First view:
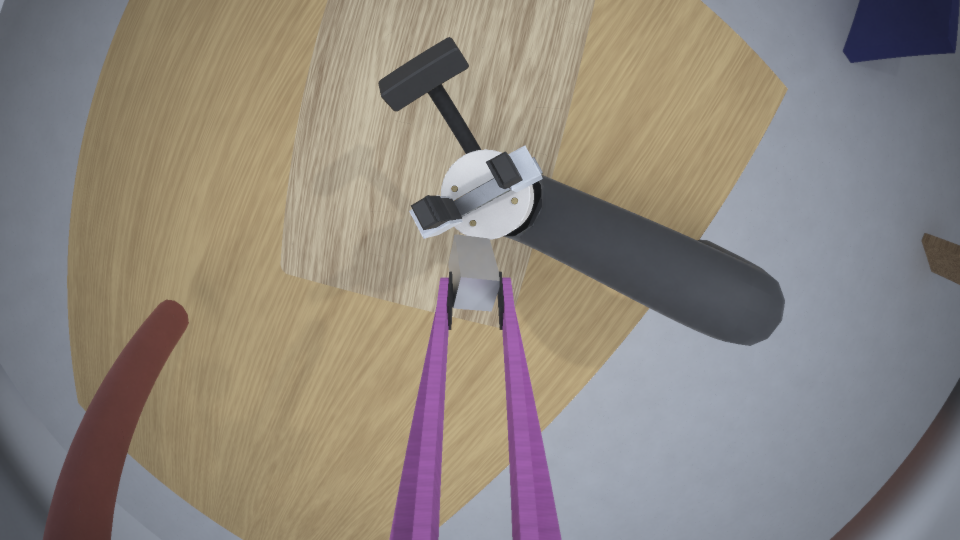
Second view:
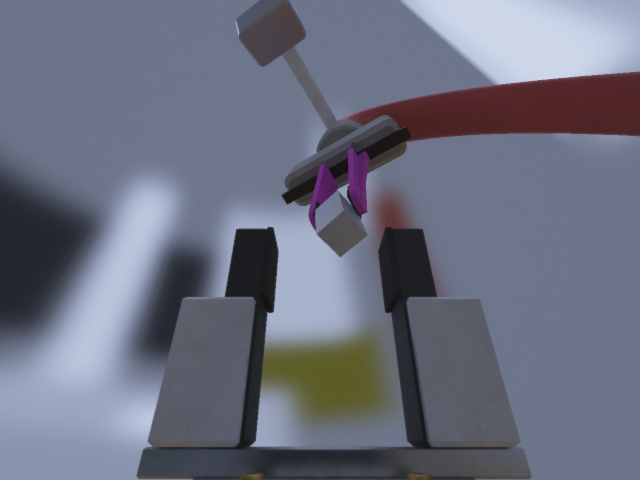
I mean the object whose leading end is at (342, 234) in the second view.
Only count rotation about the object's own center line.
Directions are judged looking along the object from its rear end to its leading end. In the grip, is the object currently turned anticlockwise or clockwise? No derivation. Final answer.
clockwise
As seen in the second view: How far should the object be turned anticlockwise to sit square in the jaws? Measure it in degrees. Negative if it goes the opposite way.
-12
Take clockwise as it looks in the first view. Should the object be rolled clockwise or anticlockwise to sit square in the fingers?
anticlockwise
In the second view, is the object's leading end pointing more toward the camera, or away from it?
toward
